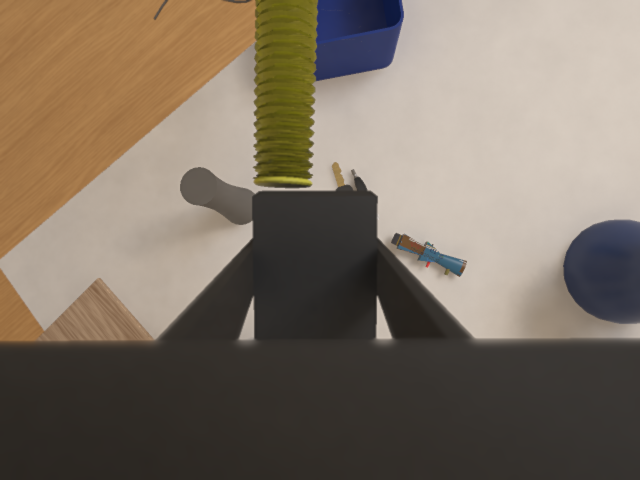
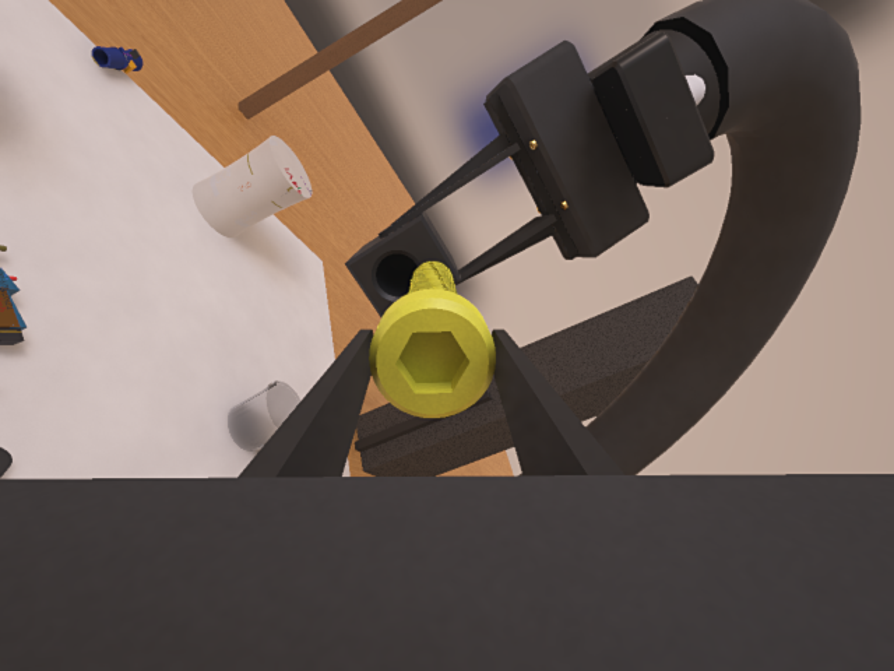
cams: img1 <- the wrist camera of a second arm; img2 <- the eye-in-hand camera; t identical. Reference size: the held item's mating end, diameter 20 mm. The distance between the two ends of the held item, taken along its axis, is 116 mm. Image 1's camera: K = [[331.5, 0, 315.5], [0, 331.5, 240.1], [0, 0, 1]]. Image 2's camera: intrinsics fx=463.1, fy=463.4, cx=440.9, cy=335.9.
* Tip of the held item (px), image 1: (283, 185)
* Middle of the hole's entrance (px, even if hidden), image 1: (315, 195)
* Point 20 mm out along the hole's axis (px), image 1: (314, 140)
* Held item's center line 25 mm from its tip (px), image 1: (284, 107)
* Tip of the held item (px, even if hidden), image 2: (432, 281)
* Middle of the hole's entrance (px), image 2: (397, 276)
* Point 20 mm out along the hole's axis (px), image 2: (395, 284)
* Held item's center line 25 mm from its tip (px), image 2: (432, 291)
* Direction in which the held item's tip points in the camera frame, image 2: [-0.02, -0.28, 0.96]
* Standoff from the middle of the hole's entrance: 2 mm
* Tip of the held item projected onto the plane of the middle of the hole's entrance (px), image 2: (432, 280)
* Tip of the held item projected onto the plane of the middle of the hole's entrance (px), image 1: (283, 193)
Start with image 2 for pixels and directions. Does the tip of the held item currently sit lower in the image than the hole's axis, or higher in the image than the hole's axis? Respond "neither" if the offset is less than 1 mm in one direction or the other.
Lower
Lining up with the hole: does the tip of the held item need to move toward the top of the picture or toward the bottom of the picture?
Up
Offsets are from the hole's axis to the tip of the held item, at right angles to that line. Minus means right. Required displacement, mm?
17 mm
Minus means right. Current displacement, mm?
-17 mm
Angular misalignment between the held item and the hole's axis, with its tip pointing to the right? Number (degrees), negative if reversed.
1
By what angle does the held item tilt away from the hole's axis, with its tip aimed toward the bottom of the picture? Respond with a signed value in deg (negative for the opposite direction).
1
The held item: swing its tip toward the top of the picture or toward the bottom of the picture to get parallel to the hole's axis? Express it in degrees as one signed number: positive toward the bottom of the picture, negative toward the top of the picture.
-1
